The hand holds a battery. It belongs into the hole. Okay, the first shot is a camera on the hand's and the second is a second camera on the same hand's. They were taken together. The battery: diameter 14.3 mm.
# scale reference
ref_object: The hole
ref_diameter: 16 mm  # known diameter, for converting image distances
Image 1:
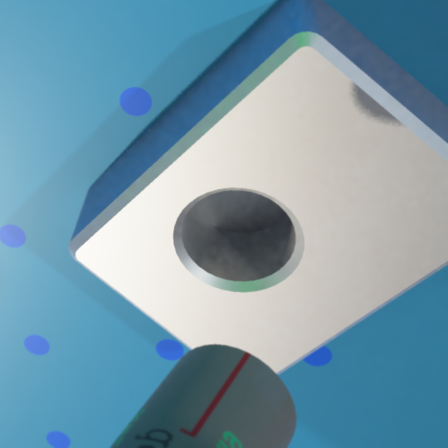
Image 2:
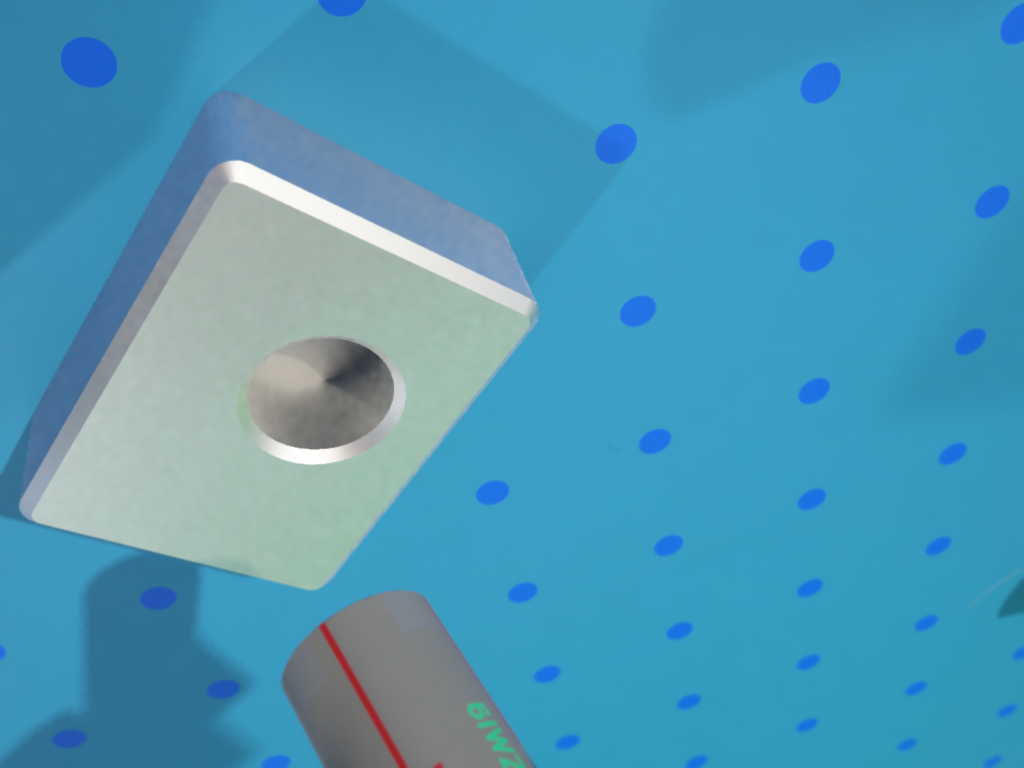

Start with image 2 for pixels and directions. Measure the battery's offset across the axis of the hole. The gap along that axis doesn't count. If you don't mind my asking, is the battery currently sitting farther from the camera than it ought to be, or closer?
farther
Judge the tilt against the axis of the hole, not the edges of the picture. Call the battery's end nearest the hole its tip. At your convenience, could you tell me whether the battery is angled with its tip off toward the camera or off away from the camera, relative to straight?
Toward
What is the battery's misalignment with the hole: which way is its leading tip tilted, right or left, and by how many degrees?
Left, 19 degrees
